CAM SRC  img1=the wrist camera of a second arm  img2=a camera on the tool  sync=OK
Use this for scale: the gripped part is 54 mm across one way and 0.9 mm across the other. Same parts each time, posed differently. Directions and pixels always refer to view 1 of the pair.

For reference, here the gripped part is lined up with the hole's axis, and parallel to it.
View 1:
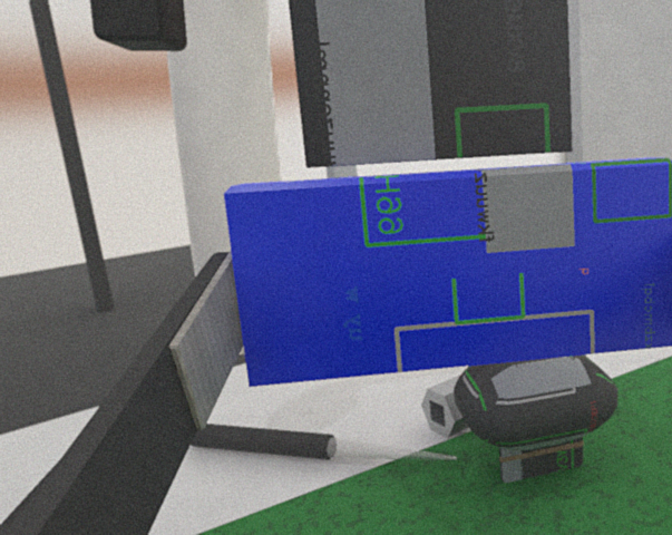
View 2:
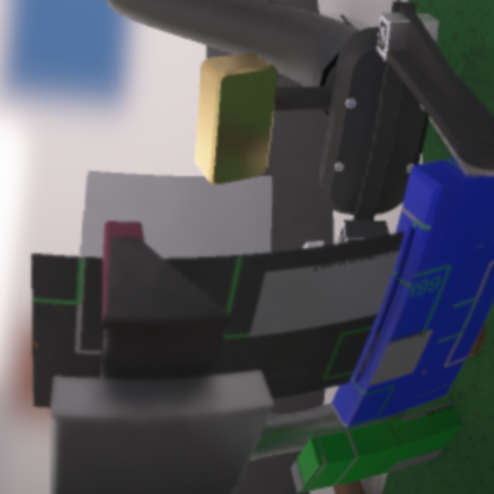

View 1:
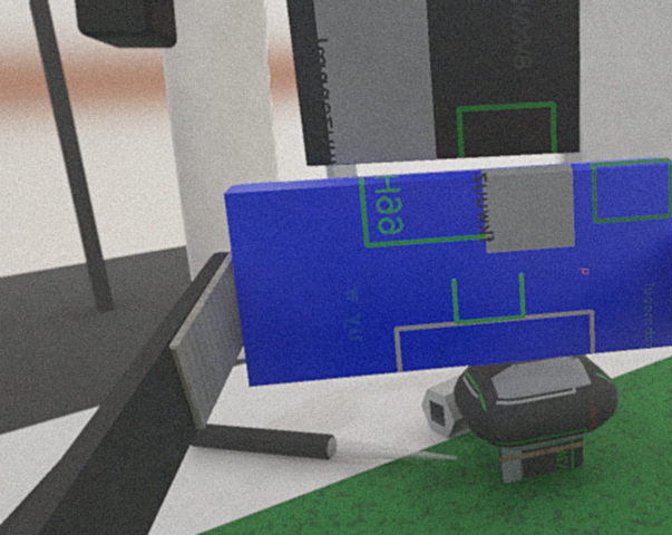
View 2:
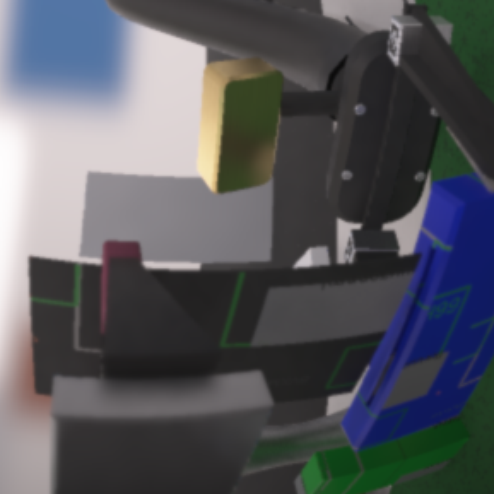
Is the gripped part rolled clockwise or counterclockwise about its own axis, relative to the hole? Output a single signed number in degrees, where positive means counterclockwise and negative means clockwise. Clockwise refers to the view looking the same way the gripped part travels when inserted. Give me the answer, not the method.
-6

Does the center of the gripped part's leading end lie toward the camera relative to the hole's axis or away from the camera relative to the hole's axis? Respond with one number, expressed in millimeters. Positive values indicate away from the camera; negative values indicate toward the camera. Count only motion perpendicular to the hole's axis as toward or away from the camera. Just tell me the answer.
-3.2

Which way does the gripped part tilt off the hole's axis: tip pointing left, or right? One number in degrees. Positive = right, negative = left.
0

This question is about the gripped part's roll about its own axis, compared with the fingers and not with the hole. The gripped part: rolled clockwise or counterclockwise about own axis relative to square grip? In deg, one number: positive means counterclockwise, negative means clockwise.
-6
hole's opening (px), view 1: (442, 171)
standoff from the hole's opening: 2.3 mm

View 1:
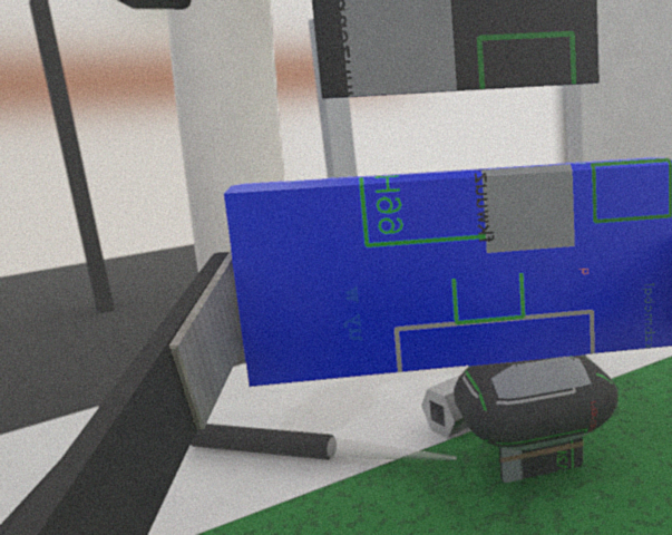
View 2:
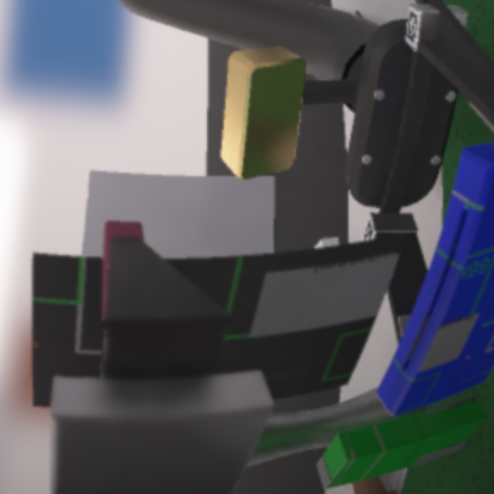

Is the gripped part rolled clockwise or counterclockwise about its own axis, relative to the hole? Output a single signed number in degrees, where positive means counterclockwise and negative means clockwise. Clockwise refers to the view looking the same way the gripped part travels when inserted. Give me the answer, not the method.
0

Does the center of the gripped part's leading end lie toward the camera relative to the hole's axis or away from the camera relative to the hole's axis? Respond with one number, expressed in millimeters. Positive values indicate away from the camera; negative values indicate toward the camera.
-3.3

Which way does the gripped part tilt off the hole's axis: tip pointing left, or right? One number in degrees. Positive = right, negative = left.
0

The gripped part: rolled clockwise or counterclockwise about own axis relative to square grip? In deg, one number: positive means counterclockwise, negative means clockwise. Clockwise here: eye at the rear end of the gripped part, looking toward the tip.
0
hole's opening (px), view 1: (442, 171)
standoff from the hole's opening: 15.2 mm
